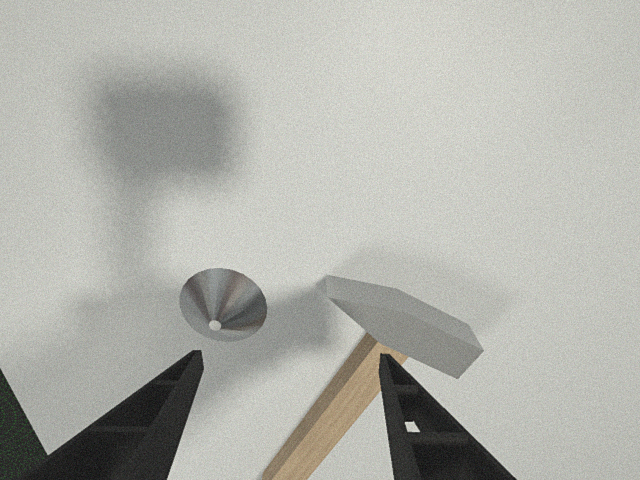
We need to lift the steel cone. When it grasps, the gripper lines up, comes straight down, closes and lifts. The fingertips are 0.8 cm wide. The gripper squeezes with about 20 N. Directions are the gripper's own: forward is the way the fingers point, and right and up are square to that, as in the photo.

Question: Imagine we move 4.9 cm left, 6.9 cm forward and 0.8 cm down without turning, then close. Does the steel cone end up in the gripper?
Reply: No

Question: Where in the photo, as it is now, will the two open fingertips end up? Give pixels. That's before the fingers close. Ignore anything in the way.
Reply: [152, 277] and [267, 279]
